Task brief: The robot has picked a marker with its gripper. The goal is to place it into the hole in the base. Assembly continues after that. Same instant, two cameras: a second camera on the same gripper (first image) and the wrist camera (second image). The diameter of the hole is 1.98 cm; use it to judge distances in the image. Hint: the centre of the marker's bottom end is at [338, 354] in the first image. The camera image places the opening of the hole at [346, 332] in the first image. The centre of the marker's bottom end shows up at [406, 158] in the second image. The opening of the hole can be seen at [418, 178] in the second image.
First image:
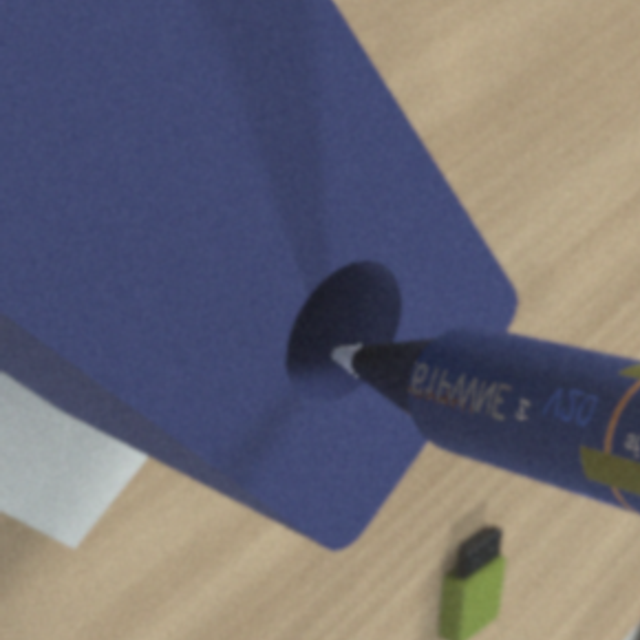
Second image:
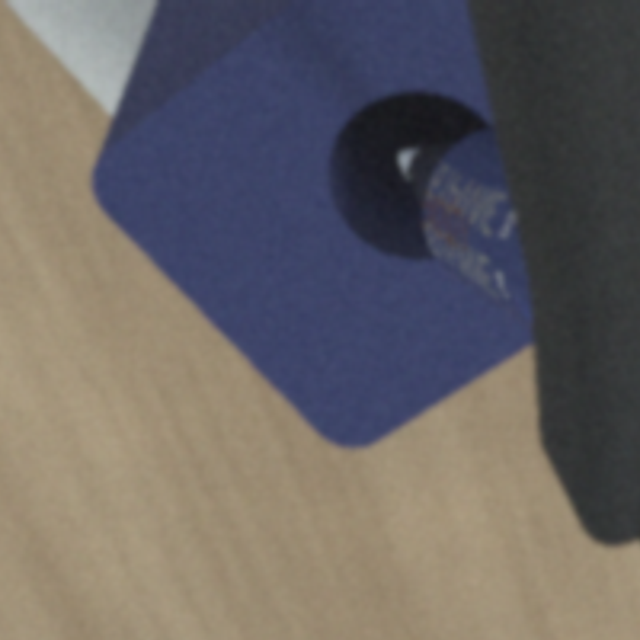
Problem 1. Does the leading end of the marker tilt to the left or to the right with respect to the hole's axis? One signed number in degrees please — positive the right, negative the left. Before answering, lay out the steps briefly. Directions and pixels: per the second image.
Leading end at [406, 158]
20 mm back along its center line: [465, 191]
If it were straight, that would be at [391, 256]
The difference has a component of 63.8 px to the right
At about 10.24 px/mm, that's 63.8 / 10.24 = 6.2 mm
Its back end leans asin(6.2 / 20) = 18° that way, so its leading end points to the left
Final answer: -18
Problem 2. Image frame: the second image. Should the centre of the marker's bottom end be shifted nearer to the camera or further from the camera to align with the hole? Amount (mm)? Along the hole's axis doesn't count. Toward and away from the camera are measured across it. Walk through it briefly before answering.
The second image: leading end at [406, 158], hole at [418, 178]
The first image: leading end at [338, 354], hole at [346, 332]
Let g be the gap along the axis, d the offset away from the second image's camera, and s the offset to the right in the second image
s ≈ -1.6 mm
In the second image it looks -1.9 mm out along the axis: 0.47 g + 0.88 d + 0.01 s = -1.9
In the first image it looks 0.3 mm out along the axis: 0.81 g + 0.51 d - 0.29 s = 0.3
Solving: g = 1.7 mm, d = -3.1 mm
Final answer: Further, 3.1 mm
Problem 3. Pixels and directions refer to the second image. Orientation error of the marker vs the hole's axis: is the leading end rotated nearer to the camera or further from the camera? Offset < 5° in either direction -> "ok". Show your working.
Leading end at [406, 158]
20 mm back along its center line: [465, 191]
If it were straight, that would be at [391, 256]
The difference has a component of 63.4 px nearer to the camera
At about 9.29 px/mm, that's 63.4 / 9.29 = 6.8 mm
Its back end leans asin(6.8 / 20) = 20° that way, so its leading end points further from the camera
Final answer: Further
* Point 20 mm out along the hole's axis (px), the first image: [474, 393]
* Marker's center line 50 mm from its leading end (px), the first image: [578, 419]
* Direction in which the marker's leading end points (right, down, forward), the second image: [-0.29, -0.44, 0.85]
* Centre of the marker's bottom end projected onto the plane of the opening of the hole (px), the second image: [407, 150]
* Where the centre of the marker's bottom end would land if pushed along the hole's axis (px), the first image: [327, 349]
